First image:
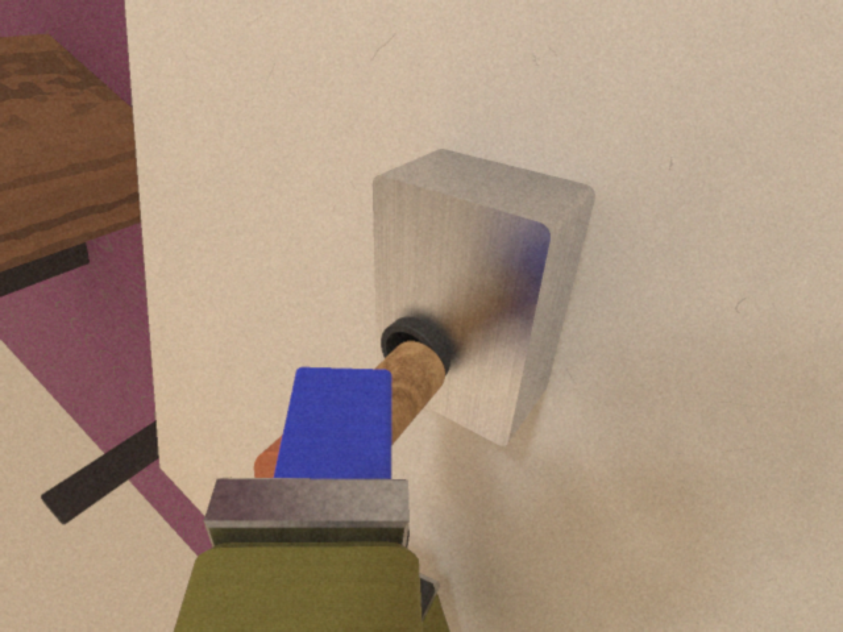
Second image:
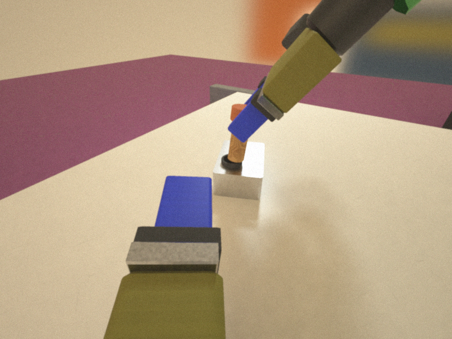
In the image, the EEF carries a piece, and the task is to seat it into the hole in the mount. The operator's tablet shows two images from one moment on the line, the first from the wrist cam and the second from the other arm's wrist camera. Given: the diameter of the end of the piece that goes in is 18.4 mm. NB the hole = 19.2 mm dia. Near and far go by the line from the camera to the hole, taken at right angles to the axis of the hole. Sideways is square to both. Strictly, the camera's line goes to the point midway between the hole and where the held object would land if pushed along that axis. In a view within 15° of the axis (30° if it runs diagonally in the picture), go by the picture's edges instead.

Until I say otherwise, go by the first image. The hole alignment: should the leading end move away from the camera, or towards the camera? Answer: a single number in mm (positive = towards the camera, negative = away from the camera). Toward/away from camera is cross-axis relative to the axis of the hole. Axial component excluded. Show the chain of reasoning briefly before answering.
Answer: The first image: leading end at [418, 367], hole at [409, 357]
The second image: leading end at [235, 158], hole at [232, 158]
Let g be the gap along the axis, d the offset away from the first image's camera, and s the offset downward in the first image
s ≈ 4.2 mm
In the first image it looks -0.1 mm out along the axis: 0.78 g + 0.62 d - 0.01 s = -0.1
In the second image it looks 0.5 mm out along the axis: 0.85 g - 0.4 d - 0.33 s = 0.5
Solving: g = 1.4 mm, d = -1.8 mm
Final answer: -1.8
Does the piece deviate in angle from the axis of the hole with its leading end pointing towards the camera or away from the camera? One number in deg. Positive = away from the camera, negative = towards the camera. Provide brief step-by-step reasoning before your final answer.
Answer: If it were straight, the piece would be seen about 52° from end-on
It's seen about 45° from end-on
Its back end leans 52 - 45 = 7° towards the camera, so its leading end points away from the camera
Final answer: 7
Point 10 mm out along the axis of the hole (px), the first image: [390, 375]
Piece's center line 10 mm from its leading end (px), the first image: [402, 384]
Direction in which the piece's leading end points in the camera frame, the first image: [0.48, -0.43, 0.77]
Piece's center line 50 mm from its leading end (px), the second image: [243, 114]
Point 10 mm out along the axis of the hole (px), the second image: [232, 150]
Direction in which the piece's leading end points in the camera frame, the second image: [-0.12, 0.86, 0.50]
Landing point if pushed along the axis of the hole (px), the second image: [235, 159]
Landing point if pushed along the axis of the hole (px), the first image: [421, 365]
